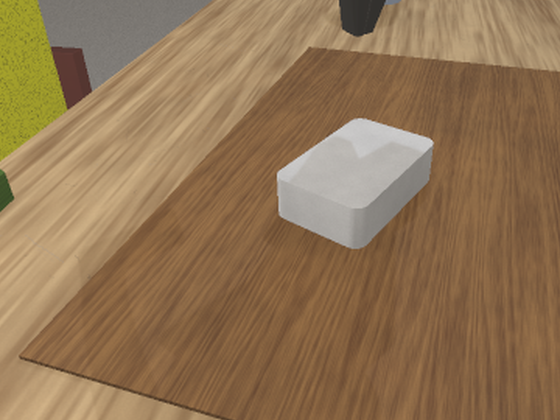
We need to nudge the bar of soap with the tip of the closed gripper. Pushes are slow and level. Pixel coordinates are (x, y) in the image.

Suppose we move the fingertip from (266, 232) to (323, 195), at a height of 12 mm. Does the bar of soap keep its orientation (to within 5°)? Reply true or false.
true
